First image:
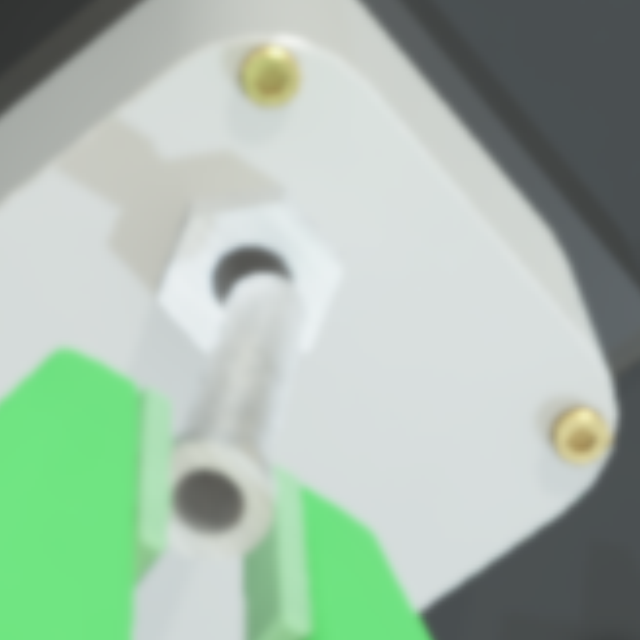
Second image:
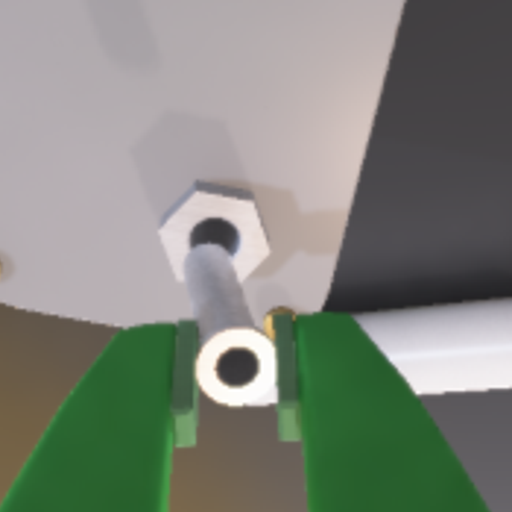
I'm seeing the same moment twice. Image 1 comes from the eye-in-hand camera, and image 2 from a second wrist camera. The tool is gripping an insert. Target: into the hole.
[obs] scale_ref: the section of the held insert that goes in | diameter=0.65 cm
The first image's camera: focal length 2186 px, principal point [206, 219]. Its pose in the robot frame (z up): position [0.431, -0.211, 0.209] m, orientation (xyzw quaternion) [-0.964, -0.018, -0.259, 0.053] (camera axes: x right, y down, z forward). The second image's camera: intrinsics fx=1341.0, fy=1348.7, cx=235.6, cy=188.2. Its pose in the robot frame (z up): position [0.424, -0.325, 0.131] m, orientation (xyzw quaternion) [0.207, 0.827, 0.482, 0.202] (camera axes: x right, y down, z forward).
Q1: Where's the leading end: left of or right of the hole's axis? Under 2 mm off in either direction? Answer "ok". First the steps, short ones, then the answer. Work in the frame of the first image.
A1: Leading end at [266, 313], hole at [250, 285]
Gap along the axis ≈ 5.8 mm
Pushed straight in, it lands at [265, 282]
Its miss has a component of 15.0 px right
Scale that way ≈ 12.31 px/mm
Offset = 15.0 / 12.31 = 1.2 mm
Final answer: ok

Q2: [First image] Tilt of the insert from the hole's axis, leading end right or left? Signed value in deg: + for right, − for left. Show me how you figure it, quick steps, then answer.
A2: Leading end at [266, 313]
30 mm back along its center line: [208, 500]
If it were straight, that would be at [278, 506]
The difference has a component of 69.6 px left
At about 15.11 px/mm, that's 69.6 / 15.11 = 4.6 mm
Its rear end leans asin(4.6 / 30) = 9° that way, so its leading end points right
Final answer: 9

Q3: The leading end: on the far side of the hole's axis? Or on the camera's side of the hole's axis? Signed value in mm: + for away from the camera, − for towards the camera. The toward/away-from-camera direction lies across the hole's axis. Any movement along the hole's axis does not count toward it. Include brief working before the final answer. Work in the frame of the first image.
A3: The first image: leading end at [266, 313], hole at [250, 285]
The second image: leading end at [207, 267], hole at [214, 241]
Let g be the gap along the axis, d the offset away from the first image's camera, and s the offset to the right in the first image
s ≈ 1.2 mm
In the first image it looks 2.2 mm out along the axis: 0.41 g + 0.91 d - 0.01 s = 2.2
In the second image it looks 3.3 mm out along the axis: 0.42 g - 0.65 d + 0.63 s = 3.3
Solving: g = 5.8 mm, d = -0.2 mm
Final answer: -0.2

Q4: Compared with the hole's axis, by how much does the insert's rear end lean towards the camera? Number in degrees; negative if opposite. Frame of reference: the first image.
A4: 1
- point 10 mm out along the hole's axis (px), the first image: [252, 339]
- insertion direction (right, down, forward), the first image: [0.00, -0.39, 0.92]
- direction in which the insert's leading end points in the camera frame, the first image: [0.15, -0.37, 0.92]
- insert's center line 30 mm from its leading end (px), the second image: [237, 366]
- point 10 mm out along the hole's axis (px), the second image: [213, 275]
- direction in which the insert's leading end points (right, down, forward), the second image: [-0.13, -0.30, 0.95]
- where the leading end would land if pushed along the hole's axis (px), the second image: [208, 248]

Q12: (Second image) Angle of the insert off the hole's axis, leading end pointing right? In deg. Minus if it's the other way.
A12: -7

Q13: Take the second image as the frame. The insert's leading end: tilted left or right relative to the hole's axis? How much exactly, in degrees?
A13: left, 7 degrees
